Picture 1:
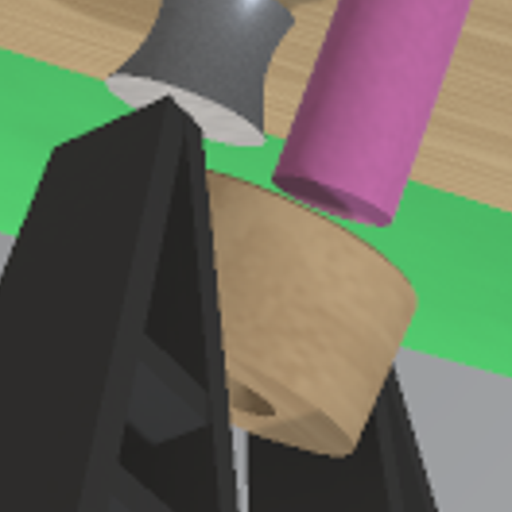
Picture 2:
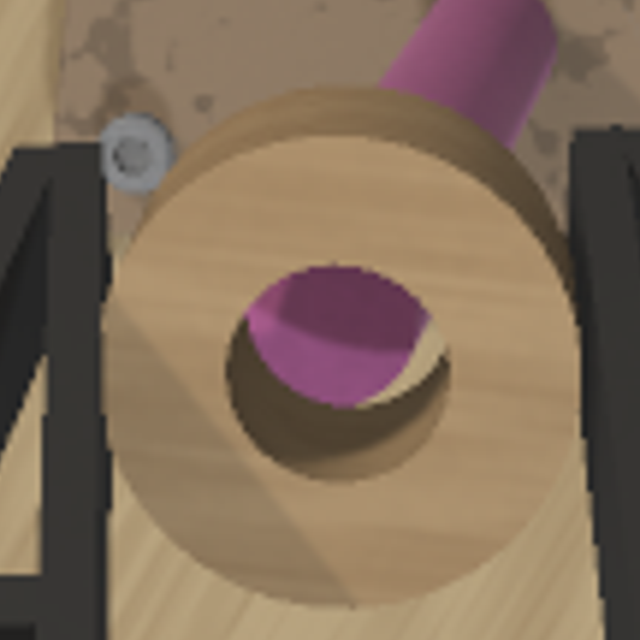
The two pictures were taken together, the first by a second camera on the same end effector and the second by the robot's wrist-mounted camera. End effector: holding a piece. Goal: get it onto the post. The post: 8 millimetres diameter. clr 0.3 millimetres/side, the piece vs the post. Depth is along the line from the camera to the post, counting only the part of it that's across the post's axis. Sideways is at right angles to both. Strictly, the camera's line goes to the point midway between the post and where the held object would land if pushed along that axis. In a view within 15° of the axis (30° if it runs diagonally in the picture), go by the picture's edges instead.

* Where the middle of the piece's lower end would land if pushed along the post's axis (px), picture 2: (362, 282)
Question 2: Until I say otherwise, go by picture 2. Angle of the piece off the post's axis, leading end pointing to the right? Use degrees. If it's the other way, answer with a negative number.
-5
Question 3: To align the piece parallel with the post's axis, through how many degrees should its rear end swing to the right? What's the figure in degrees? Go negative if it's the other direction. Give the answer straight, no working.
-5
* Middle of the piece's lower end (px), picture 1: (278, 238)
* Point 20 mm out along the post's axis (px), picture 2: (235, 468)
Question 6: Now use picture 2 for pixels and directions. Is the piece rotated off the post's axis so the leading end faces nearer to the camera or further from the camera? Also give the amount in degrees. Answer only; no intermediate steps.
Further, 4 degrees
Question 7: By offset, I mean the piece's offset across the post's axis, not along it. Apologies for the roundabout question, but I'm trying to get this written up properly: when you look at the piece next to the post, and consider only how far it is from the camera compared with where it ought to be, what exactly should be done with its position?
Move it farther from the camera
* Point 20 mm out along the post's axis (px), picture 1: (218, 507)
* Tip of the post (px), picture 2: (325, 317)
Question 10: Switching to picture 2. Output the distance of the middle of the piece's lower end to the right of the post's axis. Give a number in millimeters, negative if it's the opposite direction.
0.6
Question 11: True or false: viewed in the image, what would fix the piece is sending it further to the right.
False
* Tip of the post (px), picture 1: (331, 200)
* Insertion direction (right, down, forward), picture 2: [0.18, -0.13, 0.98]
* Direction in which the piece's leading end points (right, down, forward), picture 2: [0.07, -0.12, 0.99]
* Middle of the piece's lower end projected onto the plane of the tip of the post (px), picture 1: (297, 187)
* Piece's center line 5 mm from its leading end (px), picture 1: (244, 310)
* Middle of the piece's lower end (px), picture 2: (349, 305)
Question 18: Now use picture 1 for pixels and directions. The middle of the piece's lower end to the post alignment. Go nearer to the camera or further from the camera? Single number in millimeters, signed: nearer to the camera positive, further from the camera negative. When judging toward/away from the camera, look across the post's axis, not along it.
-0.2
